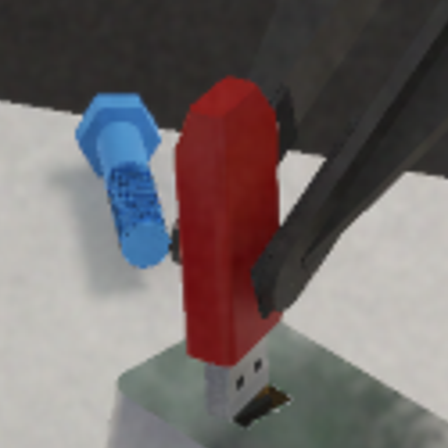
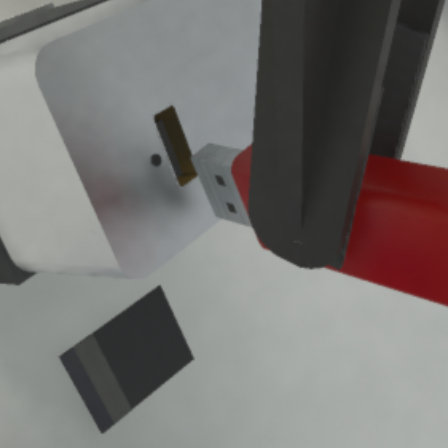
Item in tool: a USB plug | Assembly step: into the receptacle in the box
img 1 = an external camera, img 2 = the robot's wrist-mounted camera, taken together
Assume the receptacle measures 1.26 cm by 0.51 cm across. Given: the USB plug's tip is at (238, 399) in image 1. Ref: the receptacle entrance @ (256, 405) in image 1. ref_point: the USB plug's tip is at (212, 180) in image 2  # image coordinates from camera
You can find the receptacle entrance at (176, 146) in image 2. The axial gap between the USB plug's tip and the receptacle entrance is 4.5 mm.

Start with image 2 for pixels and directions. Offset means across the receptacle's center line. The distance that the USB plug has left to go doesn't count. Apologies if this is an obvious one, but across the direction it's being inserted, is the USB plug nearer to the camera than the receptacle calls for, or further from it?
further
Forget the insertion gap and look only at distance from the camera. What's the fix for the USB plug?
Move it toward the camera.
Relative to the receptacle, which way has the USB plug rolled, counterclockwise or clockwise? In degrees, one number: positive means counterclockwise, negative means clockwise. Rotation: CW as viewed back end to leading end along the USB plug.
9
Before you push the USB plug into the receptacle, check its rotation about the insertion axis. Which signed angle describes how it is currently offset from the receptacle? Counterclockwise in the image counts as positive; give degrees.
+9°
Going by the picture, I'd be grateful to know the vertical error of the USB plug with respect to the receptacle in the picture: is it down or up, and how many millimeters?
Down, 6 mm
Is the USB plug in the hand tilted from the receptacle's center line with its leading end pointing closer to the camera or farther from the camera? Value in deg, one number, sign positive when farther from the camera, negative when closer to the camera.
6
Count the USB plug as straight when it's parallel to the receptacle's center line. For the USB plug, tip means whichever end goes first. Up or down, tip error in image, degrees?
Up 11°
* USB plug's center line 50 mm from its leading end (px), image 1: (224, 118)
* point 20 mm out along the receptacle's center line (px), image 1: (279, 302)
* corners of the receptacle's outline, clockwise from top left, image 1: (220, 412), (268, 384), (292, 398), (244, 427)
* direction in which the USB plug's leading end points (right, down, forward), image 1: [0.10, 0.73, 0.68]
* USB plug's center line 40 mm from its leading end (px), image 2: (413, 230)
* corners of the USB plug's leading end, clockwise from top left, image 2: (189, 157), (208, 142), (233, 202), (215, 217)
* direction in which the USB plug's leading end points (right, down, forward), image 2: [-0.73, -0.23, 0.65]
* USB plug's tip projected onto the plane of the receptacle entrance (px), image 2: (192, 181)
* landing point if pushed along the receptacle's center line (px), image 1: (233, 421)
